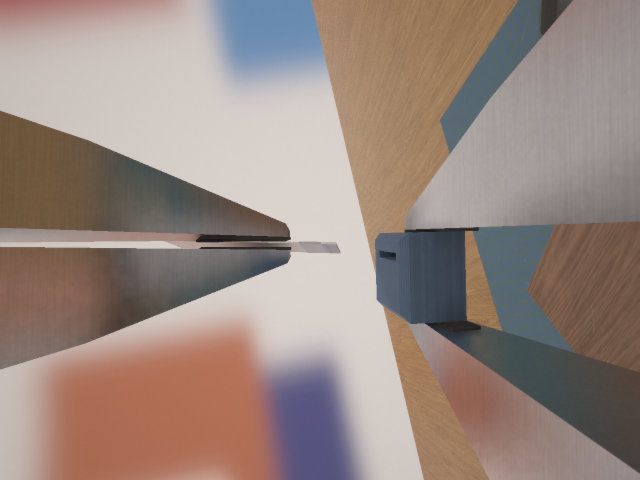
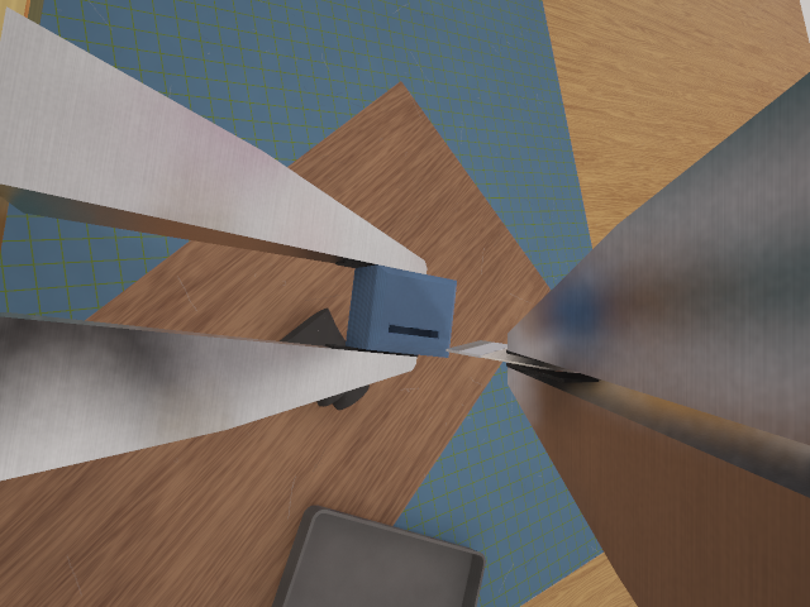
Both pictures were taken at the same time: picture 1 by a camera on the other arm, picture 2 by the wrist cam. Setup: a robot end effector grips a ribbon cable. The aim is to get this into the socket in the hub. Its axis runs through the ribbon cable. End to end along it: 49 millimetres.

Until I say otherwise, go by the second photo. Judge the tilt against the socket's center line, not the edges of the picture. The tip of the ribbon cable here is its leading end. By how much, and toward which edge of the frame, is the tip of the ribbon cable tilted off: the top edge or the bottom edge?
3° toward the top edge

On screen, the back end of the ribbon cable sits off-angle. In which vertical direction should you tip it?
Up

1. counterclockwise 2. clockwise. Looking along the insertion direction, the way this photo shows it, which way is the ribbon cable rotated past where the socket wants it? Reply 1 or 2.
1

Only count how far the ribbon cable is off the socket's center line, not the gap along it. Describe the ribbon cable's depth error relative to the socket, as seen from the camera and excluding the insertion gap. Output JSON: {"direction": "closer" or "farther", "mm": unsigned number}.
{"direction": "farther", "mm": 7.5}

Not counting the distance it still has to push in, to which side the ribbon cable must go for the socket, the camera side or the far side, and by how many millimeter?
To the camera side, 7.5 mm.

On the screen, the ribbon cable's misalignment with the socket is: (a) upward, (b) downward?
(b) downward

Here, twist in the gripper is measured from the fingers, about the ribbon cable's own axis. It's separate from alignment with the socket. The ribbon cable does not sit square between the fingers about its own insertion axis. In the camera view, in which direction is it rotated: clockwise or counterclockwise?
Counterclockwise

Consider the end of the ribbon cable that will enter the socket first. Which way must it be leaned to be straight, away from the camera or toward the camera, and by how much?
Away from the camera, 15°

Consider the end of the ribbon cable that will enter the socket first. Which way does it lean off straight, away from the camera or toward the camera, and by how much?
Toward the camera, 15°
